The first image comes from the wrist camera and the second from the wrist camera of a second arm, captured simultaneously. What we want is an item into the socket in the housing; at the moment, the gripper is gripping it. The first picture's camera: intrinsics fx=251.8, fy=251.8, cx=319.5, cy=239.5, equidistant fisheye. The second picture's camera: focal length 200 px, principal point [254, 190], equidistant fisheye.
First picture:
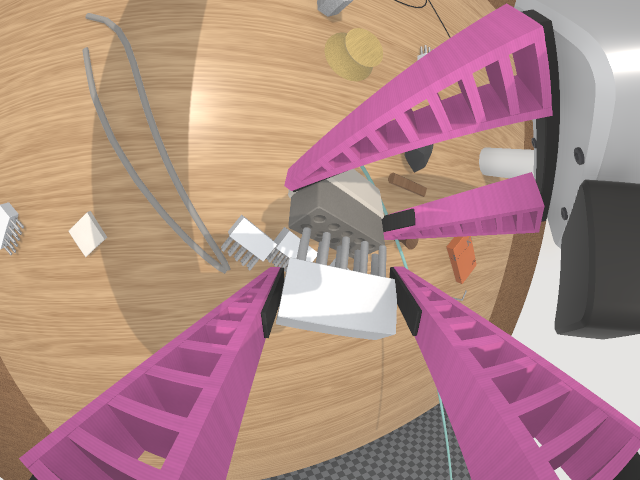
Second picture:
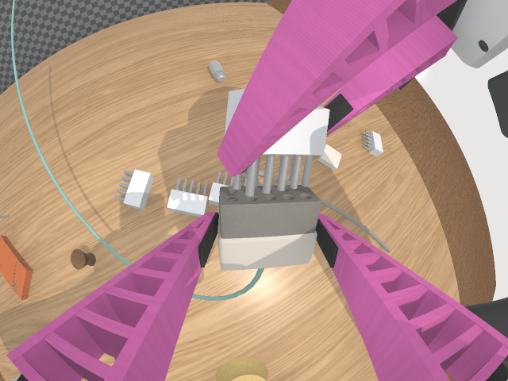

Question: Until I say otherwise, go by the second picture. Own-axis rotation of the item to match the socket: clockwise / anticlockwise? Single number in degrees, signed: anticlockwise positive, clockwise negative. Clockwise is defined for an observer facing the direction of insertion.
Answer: -31
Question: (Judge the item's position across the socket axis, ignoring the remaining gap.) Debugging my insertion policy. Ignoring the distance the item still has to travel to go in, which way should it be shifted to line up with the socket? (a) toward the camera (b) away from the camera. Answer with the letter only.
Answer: b
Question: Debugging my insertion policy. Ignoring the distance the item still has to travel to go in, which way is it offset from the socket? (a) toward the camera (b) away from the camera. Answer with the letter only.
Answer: a
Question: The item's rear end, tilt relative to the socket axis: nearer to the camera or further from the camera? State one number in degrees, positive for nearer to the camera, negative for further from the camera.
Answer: -6
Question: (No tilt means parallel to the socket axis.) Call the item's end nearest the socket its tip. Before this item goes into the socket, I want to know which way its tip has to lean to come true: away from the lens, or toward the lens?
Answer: Away from the lens
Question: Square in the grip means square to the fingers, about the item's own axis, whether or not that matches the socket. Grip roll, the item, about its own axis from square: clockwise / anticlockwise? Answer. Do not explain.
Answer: clockwise
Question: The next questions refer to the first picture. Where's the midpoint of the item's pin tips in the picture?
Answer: [343, 243]
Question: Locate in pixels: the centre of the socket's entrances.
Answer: [340, 238]
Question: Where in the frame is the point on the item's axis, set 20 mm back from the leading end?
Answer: [338, 288]
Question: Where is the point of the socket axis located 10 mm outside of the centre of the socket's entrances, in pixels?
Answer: [341, 258]
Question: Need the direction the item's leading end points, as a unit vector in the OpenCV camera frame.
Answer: [0.13, -0.86, 0.50]
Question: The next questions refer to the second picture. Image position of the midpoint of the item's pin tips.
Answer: [274, 186]
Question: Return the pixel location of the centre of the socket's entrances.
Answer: [268, 193]
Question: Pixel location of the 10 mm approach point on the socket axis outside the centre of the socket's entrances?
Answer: [270, 171]
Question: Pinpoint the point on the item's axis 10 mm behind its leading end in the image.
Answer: [277, 163]
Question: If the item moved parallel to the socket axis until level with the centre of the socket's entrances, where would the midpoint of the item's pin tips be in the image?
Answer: [273, 196]
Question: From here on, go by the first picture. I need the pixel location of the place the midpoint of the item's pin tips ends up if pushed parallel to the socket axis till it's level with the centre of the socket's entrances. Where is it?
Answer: [342, 234]
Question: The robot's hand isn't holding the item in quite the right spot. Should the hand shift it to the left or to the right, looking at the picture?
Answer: It should shift it to the left.
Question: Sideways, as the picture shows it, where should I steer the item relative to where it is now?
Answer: Further left
